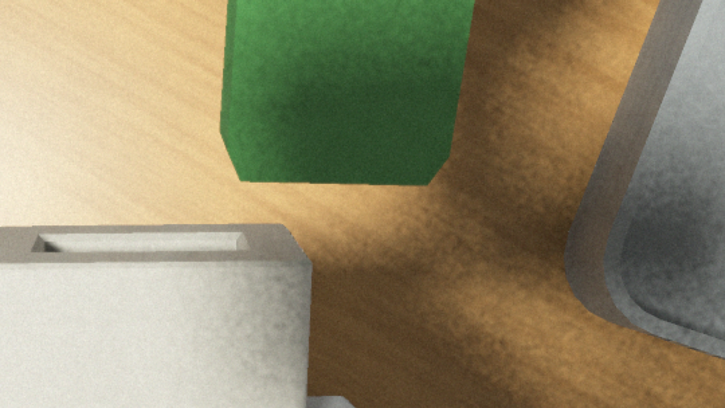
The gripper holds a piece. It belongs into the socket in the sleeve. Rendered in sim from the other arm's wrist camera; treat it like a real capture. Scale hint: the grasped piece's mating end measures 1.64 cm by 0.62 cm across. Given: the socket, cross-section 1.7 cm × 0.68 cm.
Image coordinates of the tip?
[327, 174]
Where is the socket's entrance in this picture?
[140, 241]
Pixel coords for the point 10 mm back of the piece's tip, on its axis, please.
[342, 39]
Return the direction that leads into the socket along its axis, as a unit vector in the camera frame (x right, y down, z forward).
[0.01, 0.95, 0.32]
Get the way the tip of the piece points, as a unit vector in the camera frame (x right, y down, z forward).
[-0.03, 0.89, 0.45]
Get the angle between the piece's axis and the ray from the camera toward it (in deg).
75
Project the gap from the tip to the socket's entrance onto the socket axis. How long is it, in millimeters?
7 mm
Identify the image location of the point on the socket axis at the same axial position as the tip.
[139, 163]
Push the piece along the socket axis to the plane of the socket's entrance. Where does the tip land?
[323, 259]
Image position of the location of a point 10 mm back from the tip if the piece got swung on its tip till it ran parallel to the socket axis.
[333, 37]
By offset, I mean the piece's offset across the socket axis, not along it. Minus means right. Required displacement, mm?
15 mm
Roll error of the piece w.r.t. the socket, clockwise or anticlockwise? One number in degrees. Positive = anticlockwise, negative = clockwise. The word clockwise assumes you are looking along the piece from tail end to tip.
1
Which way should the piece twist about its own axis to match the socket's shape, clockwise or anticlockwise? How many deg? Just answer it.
1° clockwise
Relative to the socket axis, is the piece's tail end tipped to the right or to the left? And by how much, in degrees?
3° right
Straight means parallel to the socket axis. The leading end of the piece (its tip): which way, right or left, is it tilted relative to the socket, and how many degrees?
Left, 3°
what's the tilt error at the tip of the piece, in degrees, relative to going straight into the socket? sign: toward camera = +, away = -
-8°
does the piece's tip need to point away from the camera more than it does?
no
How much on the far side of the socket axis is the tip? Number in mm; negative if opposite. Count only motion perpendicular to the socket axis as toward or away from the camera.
-6
